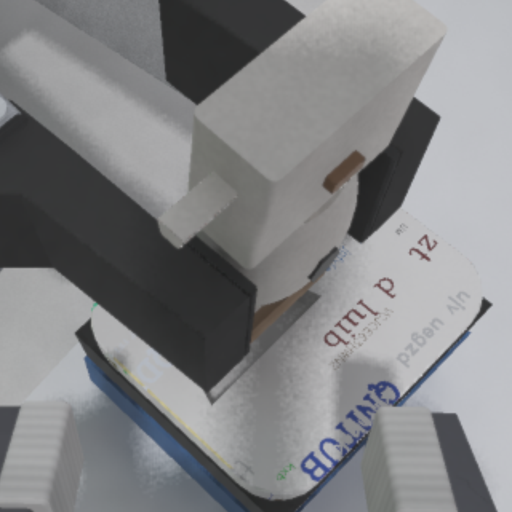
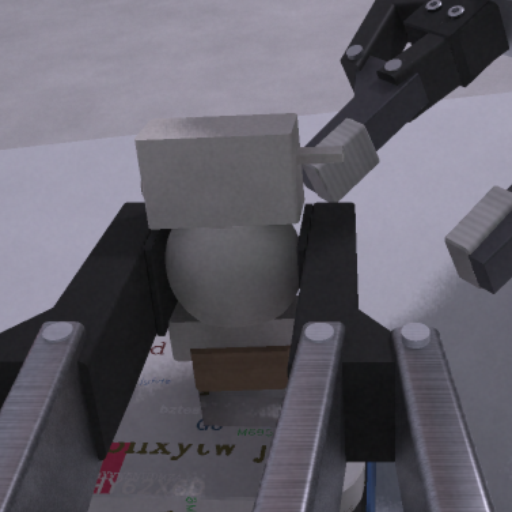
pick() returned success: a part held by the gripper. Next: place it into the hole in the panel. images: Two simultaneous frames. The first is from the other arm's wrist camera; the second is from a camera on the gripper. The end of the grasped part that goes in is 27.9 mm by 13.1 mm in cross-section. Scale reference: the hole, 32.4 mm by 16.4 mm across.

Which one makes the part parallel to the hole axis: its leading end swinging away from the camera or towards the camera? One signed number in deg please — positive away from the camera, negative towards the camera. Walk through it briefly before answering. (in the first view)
Leading end at (249, 301)
50 mm back along its center line: (311, 109)
If it were straight, that would be at (267, 111)
The difference has a component of 5.5 px away from the camera
At about 7.16 px/mm, that's 5.5 / 7.16 = 0.8 mm
Its tail end leans asin(0.8 / 50) = 1° that way, so its leading end points towards the camera
Answer: +1
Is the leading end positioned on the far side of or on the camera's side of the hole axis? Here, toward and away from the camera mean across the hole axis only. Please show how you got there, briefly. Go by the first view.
The first view: leading end at (249, 301), hole at (238, 324)
The second view: leading end at (248, 372), hole at (262, 399)
Let g be the gap along the axis, d the offset away from the first view's camera, and s the offset to the right in the first view
s ≈ 1.9 mm
In the first view it looks 4.6 mm out along the axis: 0.41 g + 0.91 d - 0.02 s = 4.6
In the second view it looks 5.9 mm out along the axis: 0.75 g - 0.33 d + 0.57 s = 5.9
Solving: g = 7.2 mm, d = 1.8 mm
Answer: far side
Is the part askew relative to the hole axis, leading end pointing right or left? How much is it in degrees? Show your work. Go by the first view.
Leading end at (249, 301)
50 mm back along its center line: (311, 109)
If it were straight, that would be at (267, 111)
The difference has a component of 43.4 px right
At about 8.56 px/mm, that's 43.4 / 8.56 = 5.1 mm
Its tail end leans asin(5.1 / 50) = 6° that way, so its leading end points left
Answer: left, 6°
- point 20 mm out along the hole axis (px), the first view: (240, 277)
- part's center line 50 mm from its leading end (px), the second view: (221, 154)
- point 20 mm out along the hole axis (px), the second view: (258, 324)
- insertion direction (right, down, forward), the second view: [-0.03, 0.90, 0.43]
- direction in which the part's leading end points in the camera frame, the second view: [0.05, 0.93, 0.37]
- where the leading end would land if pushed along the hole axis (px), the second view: (250, 398)
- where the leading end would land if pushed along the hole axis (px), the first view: (248, 316)
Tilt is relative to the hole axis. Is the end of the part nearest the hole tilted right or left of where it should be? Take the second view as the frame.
right
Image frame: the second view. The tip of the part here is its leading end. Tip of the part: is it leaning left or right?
Right.
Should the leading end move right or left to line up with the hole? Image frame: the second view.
right
